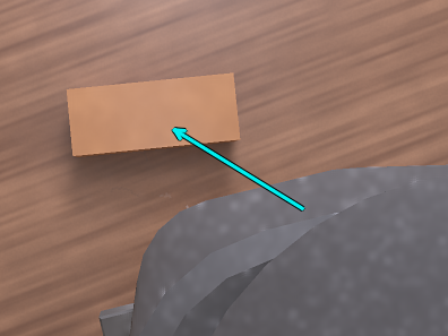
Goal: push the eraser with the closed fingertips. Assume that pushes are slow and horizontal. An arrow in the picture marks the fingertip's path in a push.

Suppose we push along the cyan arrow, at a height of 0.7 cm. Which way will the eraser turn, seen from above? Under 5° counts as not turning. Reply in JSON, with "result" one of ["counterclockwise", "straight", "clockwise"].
{"result": "counterclockwise"}
